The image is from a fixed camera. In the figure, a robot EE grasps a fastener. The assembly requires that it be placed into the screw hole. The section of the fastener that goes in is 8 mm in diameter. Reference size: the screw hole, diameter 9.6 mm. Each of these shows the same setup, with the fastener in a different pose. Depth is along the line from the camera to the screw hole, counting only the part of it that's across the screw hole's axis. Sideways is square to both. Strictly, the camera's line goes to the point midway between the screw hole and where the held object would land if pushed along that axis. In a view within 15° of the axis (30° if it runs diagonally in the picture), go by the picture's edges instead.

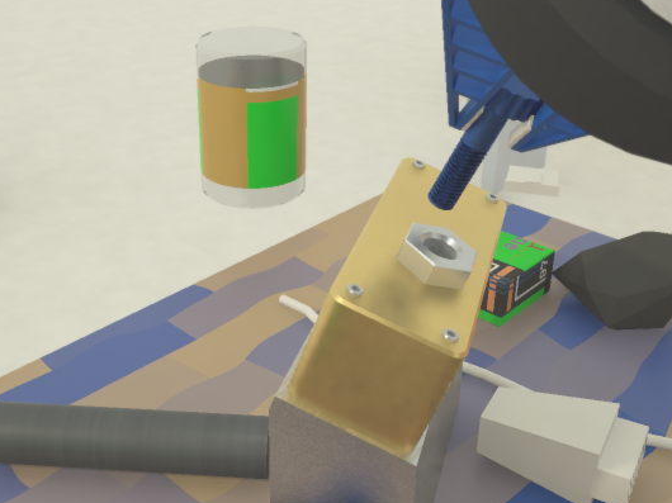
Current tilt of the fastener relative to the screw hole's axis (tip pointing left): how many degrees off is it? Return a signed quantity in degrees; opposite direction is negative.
5
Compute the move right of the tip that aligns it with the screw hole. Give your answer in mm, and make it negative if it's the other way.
5.6
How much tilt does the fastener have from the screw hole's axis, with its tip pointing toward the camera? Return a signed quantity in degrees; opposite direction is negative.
-6
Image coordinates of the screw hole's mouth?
(442, 245)
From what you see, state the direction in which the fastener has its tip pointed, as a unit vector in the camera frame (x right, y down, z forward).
[-0.36, 0.72, 0.59]

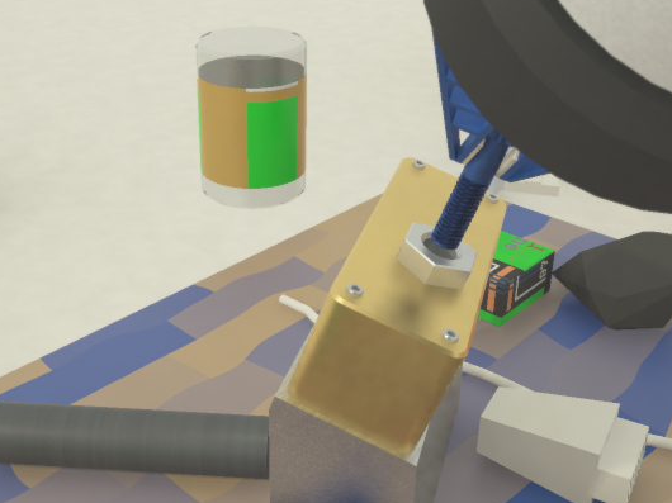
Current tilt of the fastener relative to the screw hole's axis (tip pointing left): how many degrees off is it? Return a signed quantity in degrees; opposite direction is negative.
0
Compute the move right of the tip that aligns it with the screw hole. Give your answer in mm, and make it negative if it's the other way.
0.0
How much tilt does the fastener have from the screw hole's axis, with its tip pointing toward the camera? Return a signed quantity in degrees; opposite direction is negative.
0
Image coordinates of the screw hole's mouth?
(442, 245)
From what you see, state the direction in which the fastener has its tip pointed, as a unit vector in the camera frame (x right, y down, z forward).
[-0.32, 0.80, 0.50]
